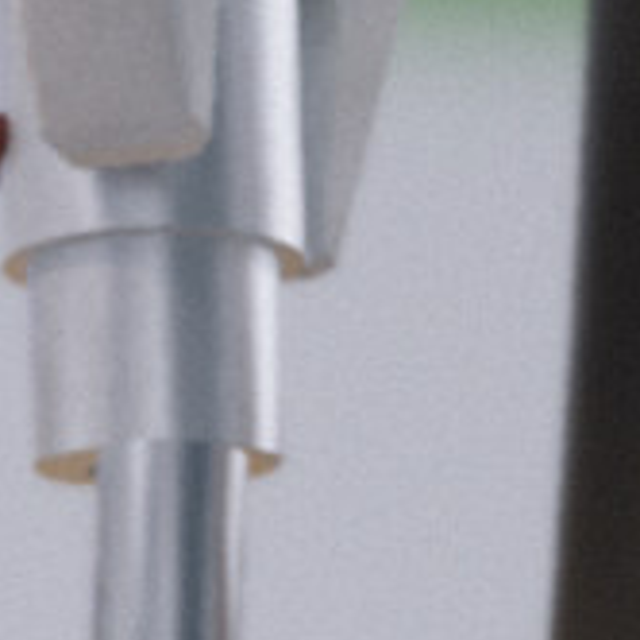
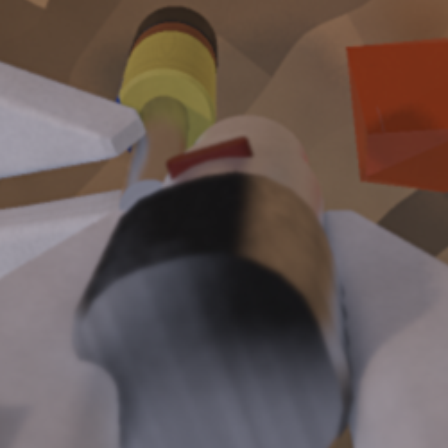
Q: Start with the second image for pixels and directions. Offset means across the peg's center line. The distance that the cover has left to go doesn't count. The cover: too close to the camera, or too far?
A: Too close
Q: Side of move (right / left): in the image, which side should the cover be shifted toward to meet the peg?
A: Left
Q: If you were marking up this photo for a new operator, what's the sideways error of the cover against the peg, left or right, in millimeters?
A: Right, 10 mm
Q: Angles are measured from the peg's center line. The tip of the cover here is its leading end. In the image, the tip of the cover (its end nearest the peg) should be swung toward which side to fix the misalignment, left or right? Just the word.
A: left
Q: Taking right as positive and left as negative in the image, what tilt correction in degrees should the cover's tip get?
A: -5°
